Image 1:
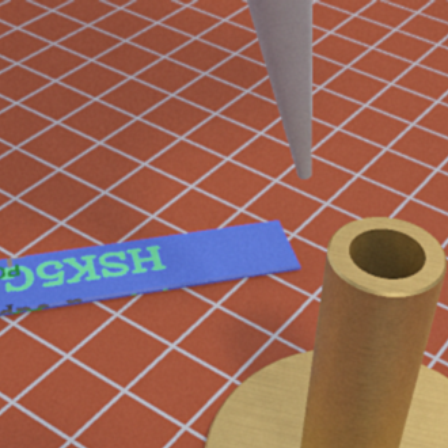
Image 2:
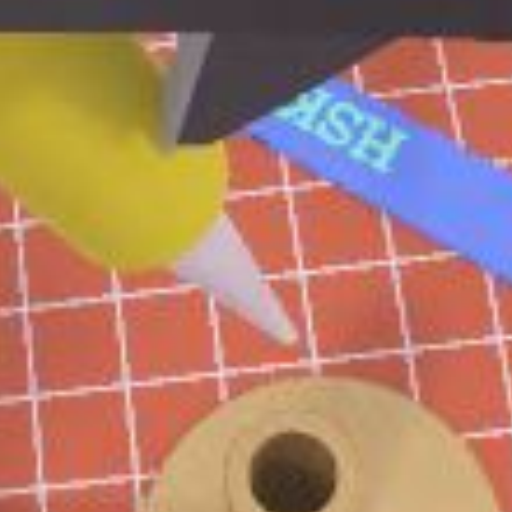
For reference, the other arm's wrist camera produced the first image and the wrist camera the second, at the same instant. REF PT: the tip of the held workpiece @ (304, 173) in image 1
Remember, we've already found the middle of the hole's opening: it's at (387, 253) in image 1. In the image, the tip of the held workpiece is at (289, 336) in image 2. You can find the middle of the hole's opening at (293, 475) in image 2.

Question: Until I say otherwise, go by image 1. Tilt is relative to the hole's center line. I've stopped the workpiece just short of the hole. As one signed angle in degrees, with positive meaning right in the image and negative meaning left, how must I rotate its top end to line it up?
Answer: 8°
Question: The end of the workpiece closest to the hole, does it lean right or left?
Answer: It leans right.
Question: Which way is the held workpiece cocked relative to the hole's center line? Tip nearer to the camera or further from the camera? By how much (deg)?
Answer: Further, 15°
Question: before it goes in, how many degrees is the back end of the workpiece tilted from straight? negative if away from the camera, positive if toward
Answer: +15°
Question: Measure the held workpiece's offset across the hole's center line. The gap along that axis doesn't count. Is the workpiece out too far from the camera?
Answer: Yes
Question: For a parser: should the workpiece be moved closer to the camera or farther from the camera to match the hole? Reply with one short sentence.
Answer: It should be moved closer to the camera.
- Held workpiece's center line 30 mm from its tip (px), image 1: (282, 14)
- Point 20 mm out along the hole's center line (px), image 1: (409, 140)
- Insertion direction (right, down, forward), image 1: [-0.05, 0.70, 0.71]
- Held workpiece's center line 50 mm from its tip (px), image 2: (143, 186)
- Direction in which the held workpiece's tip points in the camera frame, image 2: [0.48, 0.24, 0.84]
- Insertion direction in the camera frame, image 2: [0.20, 0.27, 0.94]
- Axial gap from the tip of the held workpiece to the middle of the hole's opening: 6.2 mm
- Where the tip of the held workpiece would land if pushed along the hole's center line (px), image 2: (288, 352)
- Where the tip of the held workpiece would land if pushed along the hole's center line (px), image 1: (301, 206)
